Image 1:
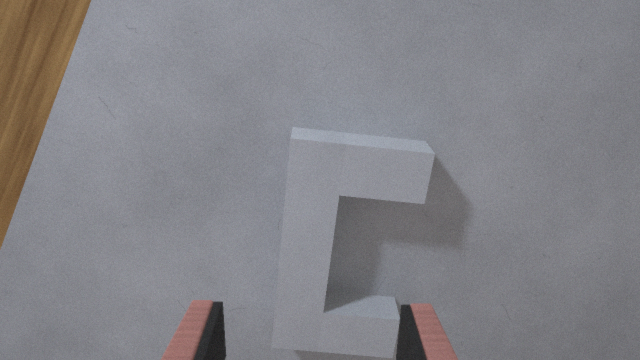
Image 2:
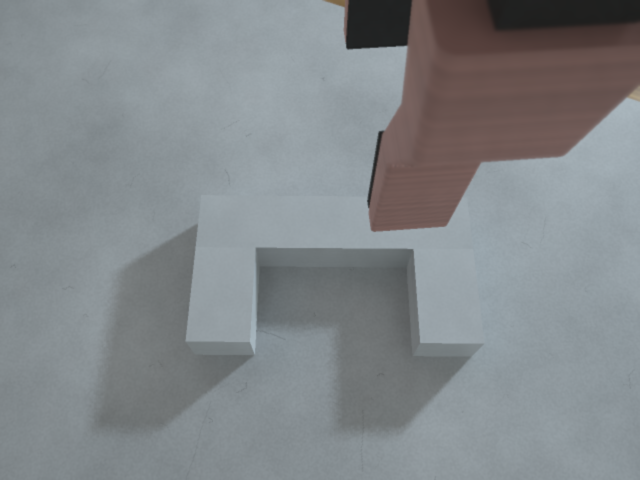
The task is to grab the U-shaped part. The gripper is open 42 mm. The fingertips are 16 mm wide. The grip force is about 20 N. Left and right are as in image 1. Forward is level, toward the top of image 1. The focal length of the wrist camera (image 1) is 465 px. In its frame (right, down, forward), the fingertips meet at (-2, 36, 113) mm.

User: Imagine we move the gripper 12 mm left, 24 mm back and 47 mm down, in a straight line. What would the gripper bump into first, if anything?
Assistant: Nothing

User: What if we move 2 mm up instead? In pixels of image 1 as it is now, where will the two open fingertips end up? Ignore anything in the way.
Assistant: (223, 334) and (399, 337)

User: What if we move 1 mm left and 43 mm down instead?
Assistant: (246, 242) and (373, 245)

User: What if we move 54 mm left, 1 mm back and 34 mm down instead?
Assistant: (73, 258) and (208, 260)

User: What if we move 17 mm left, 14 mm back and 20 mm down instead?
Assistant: (182, 322) and (325, 325)

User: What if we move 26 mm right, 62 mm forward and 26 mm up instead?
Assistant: (340, 90) and (632, 96)
